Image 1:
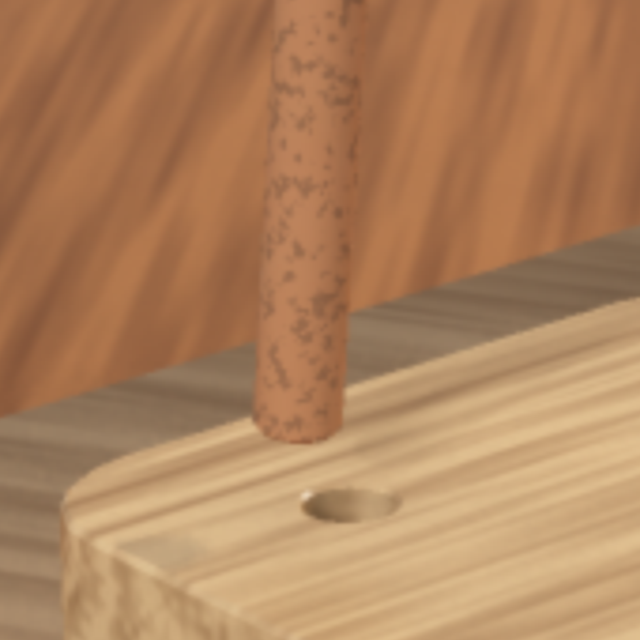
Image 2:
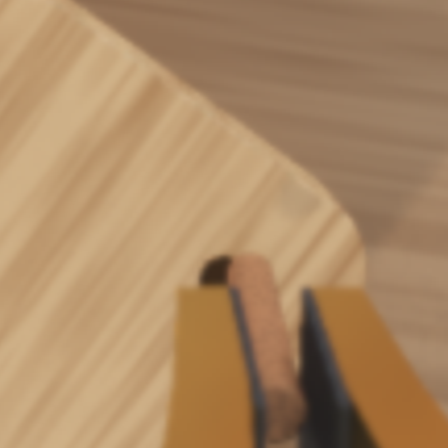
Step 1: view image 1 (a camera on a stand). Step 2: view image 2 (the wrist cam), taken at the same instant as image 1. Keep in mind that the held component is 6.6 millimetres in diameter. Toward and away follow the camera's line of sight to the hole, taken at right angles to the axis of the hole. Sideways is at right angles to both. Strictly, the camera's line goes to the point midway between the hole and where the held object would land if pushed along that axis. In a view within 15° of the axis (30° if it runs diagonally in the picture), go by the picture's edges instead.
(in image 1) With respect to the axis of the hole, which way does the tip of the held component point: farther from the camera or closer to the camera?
Farther
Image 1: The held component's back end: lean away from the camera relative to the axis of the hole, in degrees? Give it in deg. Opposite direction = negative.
-2.5
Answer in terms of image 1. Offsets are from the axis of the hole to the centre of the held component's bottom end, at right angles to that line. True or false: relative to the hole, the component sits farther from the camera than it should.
False
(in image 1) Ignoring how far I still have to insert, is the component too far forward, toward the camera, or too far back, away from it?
It's too far forward.
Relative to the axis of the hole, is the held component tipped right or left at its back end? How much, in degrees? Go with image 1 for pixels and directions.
3.6° right
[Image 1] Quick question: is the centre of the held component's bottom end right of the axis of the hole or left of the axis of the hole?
Left
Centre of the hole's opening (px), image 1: (349, 502)
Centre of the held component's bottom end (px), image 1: (297, 428)
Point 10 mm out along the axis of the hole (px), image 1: (348, 378)
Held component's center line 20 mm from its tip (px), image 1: (311, 176)
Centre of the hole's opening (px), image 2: (223, 280)
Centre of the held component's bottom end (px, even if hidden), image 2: (250, 274)
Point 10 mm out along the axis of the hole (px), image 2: (230, 298)
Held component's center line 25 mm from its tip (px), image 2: (258, 319)
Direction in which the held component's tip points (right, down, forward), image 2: [0.07, -0.03, 1.00]
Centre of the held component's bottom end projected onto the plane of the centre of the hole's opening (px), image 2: (245, 262)
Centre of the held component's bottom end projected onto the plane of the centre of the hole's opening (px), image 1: (298, 512)
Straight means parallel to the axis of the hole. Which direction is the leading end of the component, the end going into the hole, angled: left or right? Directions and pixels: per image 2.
right
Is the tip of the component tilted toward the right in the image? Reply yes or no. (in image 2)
yes
